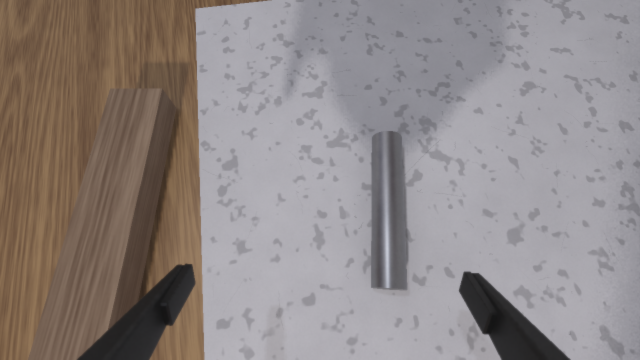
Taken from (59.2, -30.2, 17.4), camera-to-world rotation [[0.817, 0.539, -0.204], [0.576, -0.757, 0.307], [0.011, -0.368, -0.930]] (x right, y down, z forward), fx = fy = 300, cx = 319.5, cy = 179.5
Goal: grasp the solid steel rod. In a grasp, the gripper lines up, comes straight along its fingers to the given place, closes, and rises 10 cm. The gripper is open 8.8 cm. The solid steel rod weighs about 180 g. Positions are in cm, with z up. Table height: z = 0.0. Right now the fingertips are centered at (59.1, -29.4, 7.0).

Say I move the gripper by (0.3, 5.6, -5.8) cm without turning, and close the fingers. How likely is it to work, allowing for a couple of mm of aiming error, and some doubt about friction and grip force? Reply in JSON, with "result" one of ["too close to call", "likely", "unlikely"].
{"result": "too close to call"}

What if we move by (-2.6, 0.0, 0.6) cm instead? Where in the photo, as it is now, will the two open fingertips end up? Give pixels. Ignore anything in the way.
(131, 224) and (397, 232)

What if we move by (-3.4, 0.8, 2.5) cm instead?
(95, 170) and (403, 178)

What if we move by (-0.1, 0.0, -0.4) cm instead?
(197, 272) and (453, 279)
